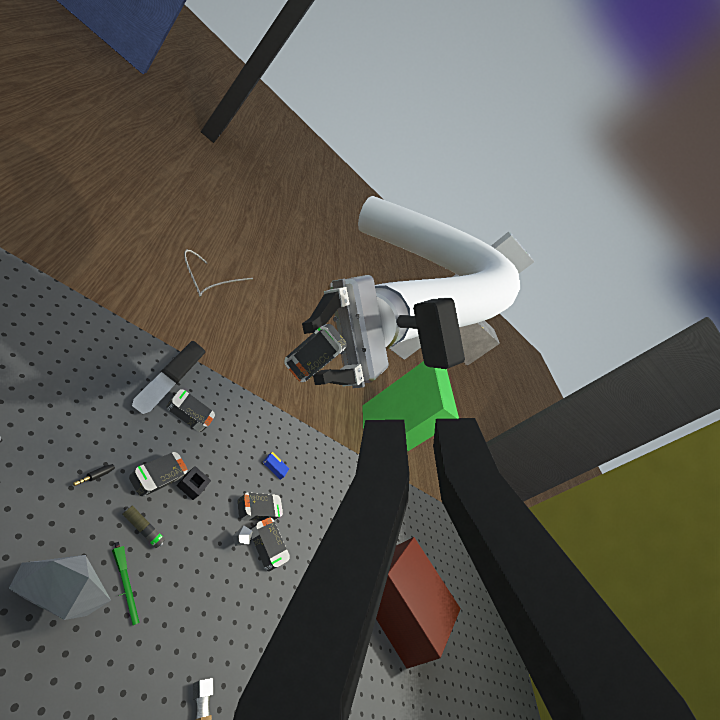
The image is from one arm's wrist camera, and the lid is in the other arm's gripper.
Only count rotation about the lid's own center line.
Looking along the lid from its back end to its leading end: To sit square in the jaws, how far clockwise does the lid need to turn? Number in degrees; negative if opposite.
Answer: -30

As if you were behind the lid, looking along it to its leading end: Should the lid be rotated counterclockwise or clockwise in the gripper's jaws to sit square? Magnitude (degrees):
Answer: 30 degrees counterclockwise

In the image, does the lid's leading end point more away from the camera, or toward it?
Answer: toward
